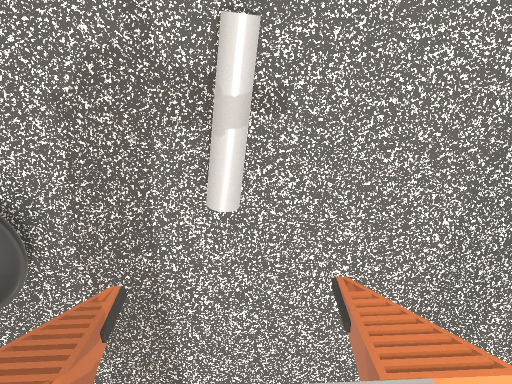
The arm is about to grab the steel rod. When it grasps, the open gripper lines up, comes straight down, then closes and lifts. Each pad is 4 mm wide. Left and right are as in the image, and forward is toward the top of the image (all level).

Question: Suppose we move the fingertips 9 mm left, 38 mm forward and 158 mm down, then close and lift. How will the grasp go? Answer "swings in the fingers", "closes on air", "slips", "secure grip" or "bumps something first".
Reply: secure grip

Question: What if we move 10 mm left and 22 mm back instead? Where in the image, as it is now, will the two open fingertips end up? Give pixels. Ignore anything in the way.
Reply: (106, 342) and (299, 334)

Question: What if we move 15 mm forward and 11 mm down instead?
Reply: (129, 235) and (329, 227)

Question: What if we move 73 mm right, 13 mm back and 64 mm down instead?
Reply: (312, 231) and (452, 226)

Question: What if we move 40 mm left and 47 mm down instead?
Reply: (63, 226) and (220, 219)

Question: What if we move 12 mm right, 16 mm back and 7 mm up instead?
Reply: (162, 342) and (367, 333)

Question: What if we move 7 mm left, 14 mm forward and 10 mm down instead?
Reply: (108, 240) and (308, 232)
